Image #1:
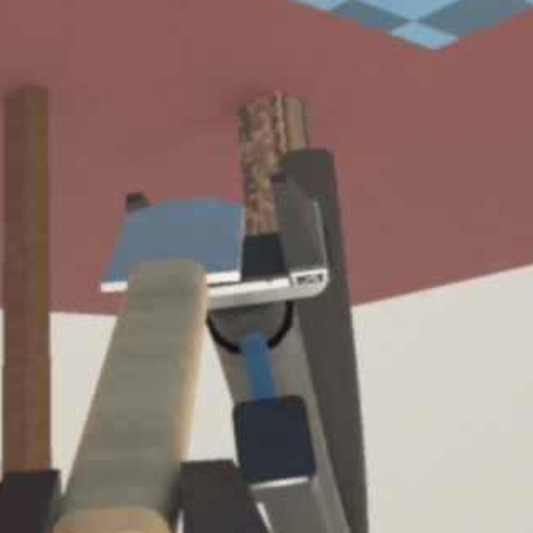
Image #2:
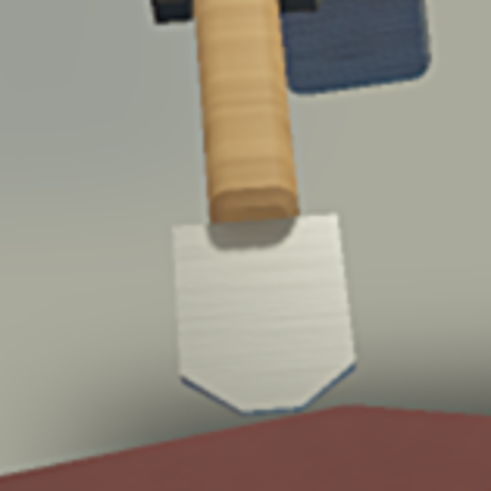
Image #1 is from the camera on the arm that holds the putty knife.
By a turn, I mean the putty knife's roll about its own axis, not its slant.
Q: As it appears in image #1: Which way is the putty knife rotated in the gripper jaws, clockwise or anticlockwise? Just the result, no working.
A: anticlockwise
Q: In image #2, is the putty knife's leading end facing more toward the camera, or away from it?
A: toward
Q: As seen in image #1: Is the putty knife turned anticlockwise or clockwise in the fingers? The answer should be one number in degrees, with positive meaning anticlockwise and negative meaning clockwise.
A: 5
